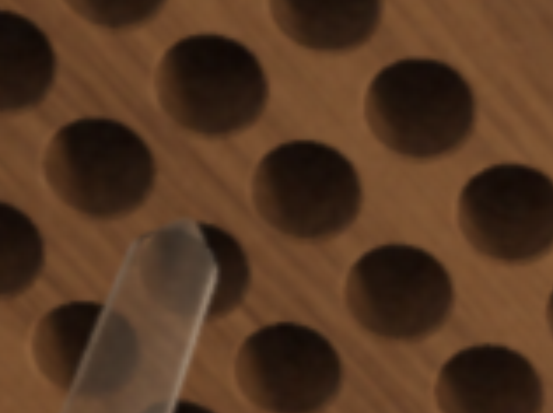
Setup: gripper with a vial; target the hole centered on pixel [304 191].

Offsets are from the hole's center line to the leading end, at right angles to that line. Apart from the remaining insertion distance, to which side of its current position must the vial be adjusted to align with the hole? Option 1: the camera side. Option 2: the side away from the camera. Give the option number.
2

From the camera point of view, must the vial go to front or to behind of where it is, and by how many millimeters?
To behind, 2.1 mm

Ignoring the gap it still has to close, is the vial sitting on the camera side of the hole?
Yes

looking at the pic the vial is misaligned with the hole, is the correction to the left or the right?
to the right

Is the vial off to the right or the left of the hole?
It's off to the left.
